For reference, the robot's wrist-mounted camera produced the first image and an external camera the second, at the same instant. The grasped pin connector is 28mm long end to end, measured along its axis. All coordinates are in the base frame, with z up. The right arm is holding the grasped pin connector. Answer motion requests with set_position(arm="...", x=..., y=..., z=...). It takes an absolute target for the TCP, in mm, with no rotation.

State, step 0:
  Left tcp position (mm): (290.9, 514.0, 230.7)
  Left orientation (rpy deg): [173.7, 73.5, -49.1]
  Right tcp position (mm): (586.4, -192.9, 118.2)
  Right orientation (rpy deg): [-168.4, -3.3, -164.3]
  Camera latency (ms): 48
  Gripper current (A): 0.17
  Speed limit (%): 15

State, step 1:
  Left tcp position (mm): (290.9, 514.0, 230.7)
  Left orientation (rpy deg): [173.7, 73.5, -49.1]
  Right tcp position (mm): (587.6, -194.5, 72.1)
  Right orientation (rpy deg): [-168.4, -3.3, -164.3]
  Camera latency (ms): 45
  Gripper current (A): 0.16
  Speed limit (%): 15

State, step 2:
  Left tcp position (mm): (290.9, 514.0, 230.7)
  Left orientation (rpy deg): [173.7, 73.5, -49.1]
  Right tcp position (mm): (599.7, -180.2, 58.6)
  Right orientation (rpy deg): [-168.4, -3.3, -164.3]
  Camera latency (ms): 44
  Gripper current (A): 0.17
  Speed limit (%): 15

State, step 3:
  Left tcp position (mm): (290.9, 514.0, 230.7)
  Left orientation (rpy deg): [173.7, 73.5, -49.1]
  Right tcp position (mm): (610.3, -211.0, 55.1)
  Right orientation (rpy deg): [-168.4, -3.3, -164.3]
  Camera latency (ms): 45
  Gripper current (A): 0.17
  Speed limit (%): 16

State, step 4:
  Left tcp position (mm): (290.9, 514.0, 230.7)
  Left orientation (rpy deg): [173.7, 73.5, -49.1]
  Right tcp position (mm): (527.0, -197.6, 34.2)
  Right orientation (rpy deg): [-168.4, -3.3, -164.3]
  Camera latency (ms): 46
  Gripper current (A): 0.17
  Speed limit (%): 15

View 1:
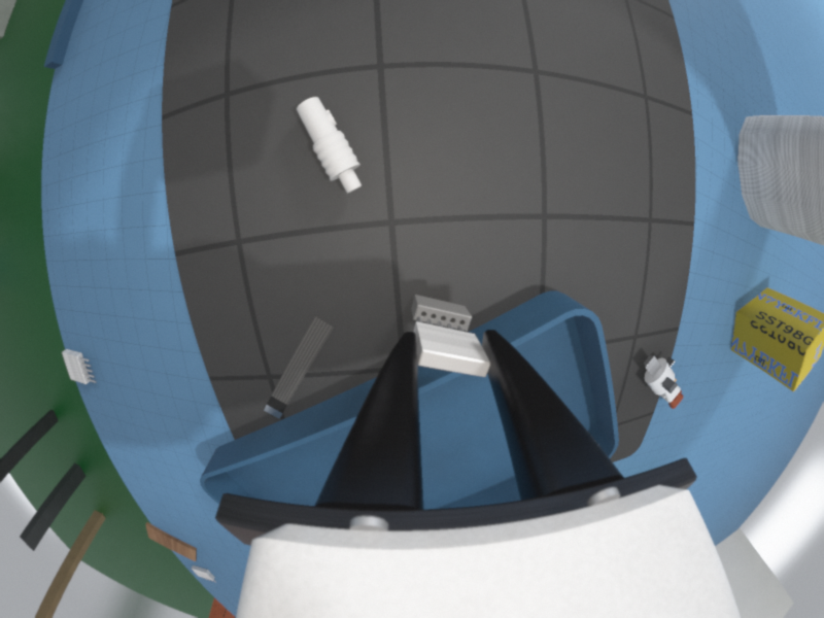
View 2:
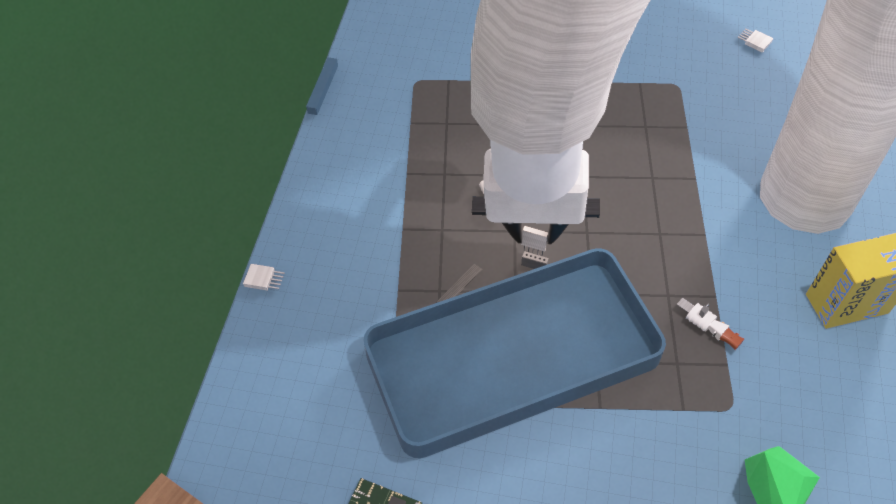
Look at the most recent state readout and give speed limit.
15%
